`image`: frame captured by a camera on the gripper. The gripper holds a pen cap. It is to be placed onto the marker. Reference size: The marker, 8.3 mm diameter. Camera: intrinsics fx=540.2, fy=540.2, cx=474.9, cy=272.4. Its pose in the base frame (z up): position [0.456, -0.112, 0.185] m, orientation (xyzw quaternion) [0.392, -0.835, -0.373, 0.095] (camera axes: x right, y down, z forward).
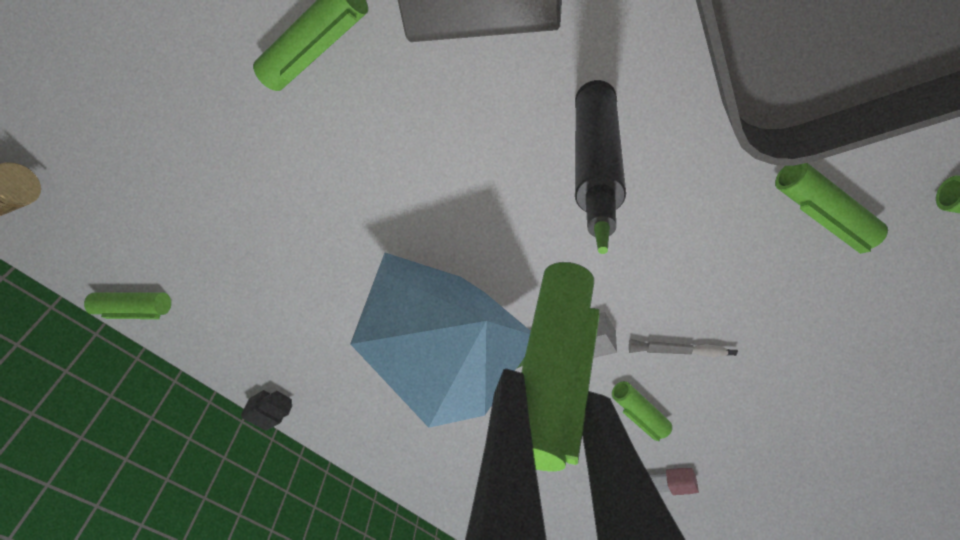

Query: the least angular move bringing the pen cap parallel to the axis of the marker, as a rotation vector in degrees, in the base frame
[11, 2, 0]

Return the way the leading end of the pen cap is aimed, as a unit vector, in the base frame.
[0.04, -0.20, -0.98]

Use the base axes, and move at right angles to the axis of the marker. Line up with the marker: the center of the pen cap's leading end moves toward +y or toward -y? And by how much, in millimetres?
8.7 mm -y

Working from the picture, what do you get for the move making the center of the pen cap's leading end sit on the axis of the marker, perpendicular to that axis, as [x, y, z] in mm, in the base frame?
[-2.3, -8.7, 0.0]

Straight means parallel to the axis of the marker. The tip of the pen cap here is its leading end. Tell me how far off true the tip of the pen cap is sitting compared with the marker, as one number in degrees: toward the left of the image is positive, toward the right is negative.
-8.2°

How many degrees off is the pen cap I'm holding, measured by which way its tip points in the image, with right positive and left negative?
8.2°

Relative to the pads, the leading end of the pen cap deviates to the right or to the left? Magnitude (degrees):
4.2° right

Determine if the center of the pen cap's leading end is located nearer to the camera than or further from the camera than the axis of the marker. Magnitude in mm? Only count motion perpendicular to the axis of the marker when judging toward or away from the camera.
3.0 mm further

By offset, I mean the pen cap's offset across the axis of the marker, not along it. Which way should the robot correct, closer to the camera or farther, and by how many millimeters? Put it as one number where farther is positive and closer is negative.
-3.0 mm

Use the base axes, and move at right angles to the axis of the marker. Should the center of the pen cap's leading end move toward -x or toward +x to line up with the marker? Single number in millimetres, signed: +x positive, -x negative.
-2.3

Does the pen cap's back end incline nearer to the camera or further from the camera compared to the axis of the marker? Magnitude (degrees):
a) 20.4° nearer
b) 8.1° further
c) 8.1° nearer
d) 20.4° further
b
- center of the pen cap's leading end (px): [568, 277]
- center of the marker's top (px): [602, 250]
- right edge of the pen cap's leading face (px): [594, 279]
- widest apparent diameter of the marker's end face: 10 px
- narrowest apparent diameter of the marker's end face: 7 px
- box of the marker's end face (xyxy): [597, 246, 607, 254]
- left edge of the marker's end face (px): [597, 250]
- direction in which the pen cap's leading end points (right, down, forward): [0.25, -0.79, 0.56]
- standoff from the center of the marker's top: 6.3 mm
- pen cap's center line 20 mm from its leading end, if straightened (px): [567, 339]
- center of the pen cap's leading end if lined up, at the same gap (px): [603, 267]
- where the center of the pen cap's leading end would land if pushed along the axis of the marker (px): [569, 259]
